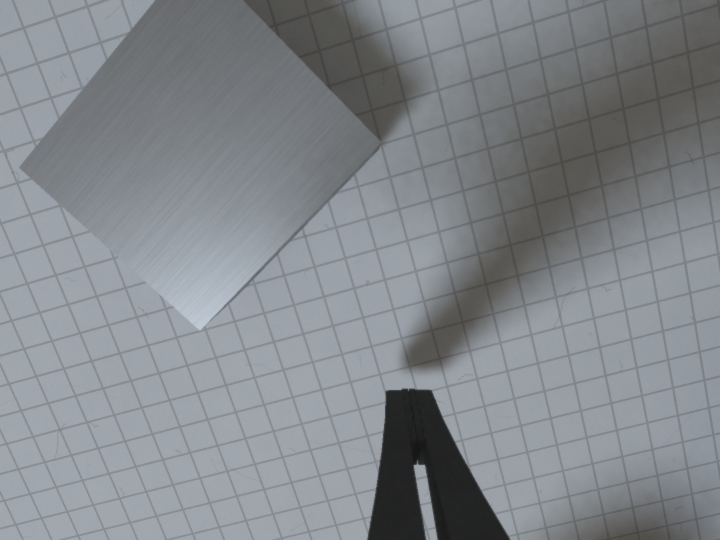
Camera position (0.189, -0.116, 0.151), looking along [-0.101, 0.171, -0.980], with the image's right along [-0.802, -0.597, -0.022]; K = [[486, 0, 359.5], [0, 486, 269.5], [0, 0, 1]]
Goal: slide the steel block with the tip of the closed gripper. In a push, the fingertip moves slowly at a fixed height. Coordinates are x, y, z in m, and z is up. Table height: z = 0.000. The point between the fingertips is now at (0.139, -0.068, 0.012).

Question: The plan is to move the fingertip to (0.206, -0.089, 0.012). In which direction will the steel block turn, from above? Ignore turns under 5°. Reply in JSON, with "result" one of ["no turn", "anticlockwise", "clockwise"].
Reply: {"result": "no turn"}
